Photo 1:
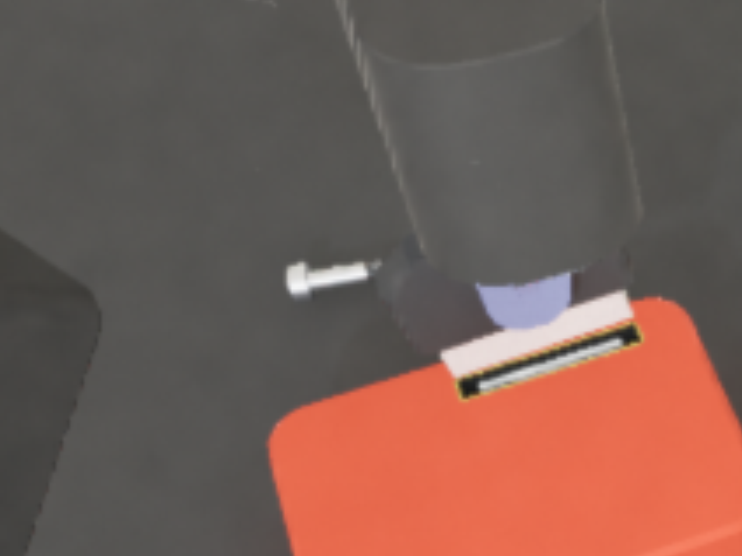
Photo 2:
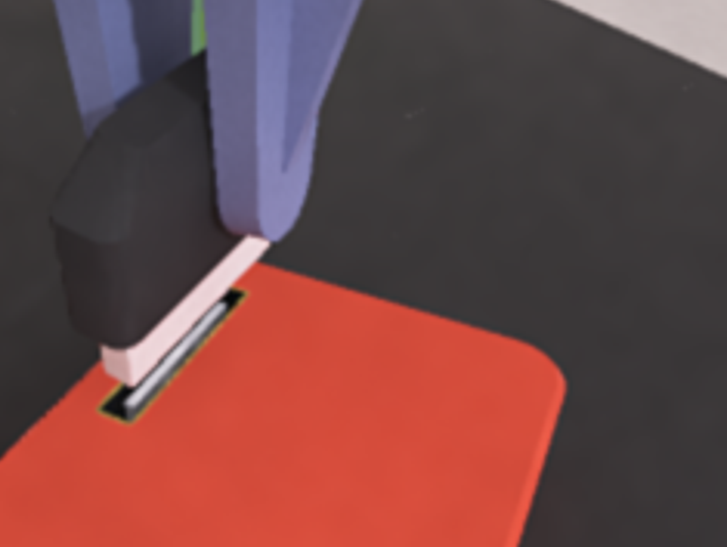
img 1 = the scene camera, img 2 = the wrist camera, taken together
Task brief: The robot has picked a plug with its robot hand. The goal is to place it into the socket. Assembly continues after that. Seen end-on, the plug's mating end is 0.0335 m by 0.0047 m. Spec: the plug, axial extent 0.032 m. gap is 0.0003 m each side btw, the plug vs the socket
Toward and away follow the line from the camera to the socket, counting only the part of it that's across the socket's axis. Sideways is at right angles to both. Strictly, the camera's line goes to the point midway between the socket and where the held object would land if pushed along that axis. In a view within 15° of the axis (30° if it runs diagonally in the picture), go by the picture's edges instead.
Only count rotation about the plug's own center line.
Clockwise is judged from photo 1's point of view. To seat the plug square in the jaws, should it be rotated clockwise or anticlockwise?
anticlockwise

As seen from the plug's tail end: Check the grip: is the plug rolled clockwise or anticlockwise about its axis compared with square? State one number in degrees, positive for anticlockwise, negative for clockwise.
-5
